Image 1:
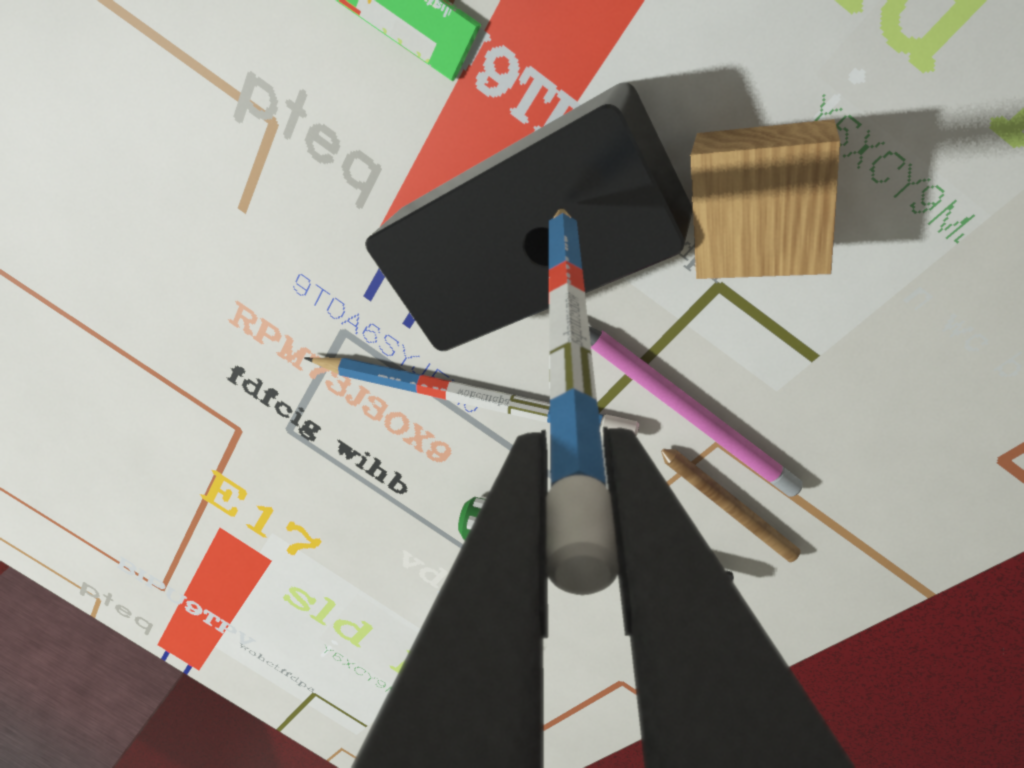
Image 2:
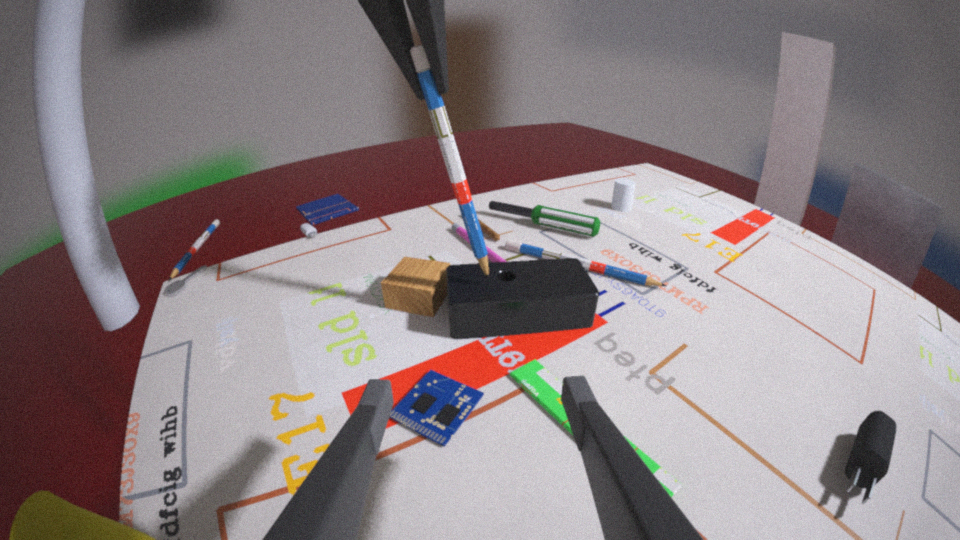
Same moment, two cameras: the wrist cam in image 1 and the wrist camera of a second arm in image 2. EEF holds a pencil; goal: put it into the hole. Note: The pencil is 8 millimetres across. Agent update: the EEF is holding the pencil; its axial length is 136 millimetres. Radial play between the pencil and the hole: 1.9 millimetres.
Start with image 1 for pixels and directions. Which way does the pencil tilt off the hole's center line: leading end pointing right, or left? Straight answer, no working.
left

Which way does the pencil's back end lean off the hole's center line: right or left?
right

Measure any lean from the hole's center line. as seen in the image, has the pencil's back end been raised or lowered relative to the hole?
it's been raised.

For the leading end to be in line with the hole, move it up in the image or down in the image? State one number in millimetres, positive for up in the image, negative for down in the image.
-13.8
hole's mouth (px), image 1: [543, 247]
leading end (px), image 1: [561, 208]
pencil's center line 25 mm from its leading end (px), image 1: [563, 238]
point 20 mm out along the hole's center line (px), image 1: [525, 277]
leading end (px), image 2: [488, 279]
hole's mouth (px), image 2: [506, 275]
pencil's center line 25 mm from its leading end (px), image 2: [477, 242]
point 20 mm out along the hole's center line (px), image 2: [507, 247]
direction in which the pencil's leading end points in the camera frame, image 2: [0.26, 0.84, 0.47]
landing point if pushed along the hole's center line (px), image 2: [488, 284]
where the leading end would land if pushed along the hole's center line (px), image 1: [564, 204]

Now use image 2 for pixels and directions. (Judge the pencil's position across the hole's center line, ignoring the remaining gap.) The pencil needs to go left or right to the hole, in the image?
Right

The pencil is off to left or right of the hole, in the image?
Left
